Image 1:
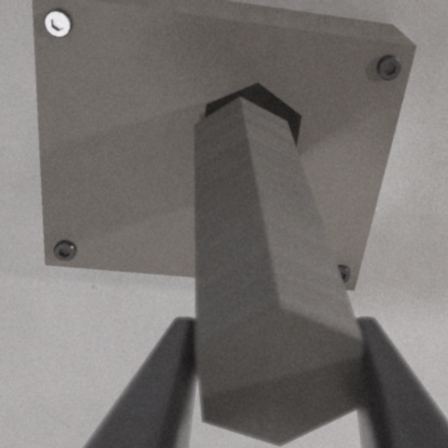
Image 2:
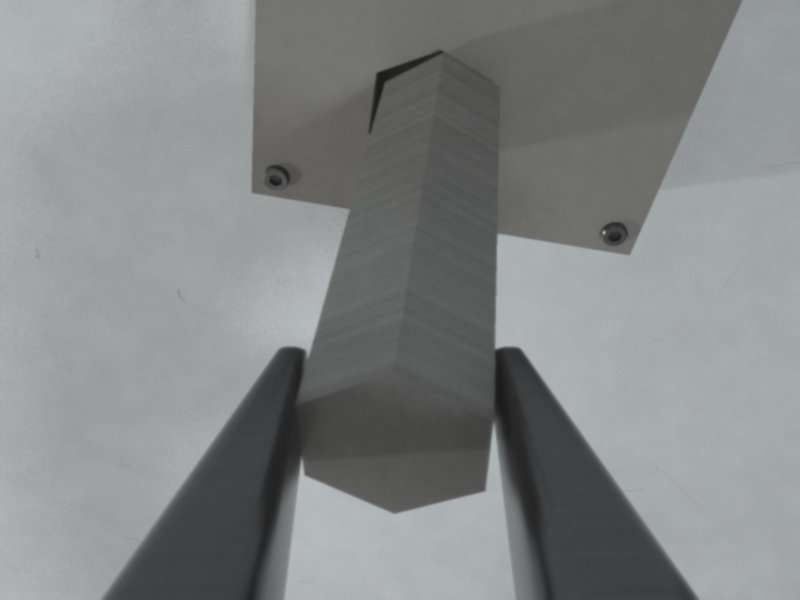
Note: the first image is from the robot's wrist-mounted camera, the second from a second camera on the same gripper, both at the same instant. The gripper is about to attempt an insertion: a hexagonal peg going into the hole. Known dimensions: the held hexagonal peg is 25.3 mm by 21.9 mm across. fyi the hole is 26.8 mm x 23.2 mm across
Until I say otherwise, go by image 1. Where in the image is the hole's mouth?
(250, 136)
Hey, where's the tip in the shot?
(241, 148)
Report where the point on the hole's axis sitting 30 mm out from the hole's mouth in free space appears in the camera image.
(257, 188)
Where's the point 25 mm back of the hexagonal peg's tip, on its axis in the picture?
(249, 194)
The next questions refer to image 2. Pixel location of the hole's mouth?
(429, 113)
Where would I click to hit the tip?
(441, 115)
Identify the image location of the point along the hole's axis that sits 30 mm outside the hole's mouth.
(421, 197)
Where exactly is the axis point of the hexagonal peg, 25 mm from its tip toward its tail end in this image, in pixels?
(431, 183)
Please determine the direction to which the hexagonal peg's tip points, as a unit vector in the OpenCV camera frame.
[0.11, -0.64, 0.76]
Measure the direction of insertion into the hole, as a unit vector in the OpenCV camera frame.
[0.07, -0.66, 0.75]
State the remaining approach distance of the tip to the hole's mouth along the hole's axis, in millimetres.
3.5 mm
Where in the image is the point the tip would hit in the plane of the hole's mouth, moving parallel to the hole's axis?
(441, 106)
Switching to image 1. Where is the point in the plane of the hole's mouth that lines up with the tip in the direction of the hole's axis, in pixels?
(241, 143)
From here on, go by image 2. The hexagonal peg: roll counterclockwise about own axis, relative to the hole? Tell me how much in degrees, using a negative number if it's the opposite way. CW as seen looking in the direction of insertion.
9
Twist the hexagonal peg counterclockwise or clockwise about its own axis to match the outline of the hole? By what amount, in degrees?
Clockwise, 9°
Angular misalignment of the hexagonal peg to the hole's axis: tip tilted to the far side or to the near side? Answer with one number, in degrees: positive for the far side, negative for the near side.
1
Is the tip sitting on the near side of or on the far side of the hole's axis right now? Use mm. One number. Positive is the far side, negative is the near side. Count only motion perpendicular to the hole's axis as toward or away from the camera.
-1.7
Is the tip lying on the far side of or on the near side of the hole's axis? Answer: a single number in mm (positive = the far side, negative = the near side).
-1.7
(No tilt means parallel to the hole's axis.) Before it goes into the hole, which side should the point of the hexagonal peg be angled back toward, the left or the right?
It should be angled back toward the left.
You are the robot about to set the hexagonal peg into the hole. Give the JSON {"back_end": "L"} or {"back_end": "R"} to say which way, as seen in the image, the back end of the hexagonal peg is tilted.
{"back_end": "L"}
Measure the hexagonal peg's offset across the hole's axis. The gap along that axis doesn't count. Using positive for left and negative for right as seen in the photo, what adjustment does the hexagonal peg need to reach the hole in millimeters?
+2.3 mm
